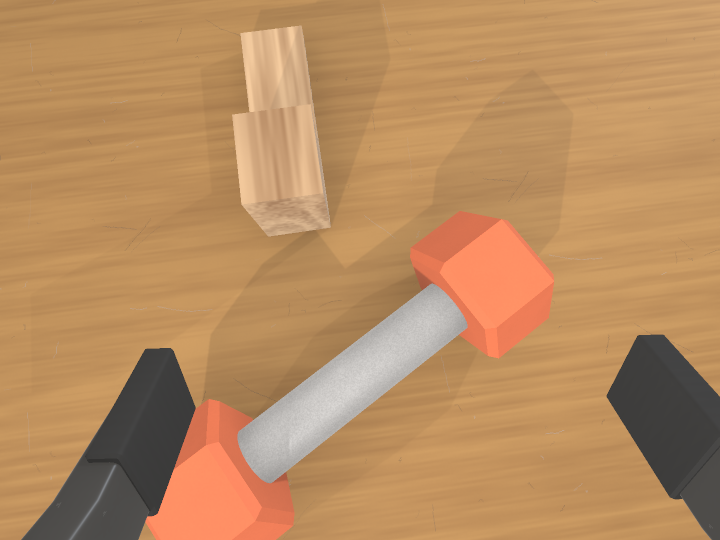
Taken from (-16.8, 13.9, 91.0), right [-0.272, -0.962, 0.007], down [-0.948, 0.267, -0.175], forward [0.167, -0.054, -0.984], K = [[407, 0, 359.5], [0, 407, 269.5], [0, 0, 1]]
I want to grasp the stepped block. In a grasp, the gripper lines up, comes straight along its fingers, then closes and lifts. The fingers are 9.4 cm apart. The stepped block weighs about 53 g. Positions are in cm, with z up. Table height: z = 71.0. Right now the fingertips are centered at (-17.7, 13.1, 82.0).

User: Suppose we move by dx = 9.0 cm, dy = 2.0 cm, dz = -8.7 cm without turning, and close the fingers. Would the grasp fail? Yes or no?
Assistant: No
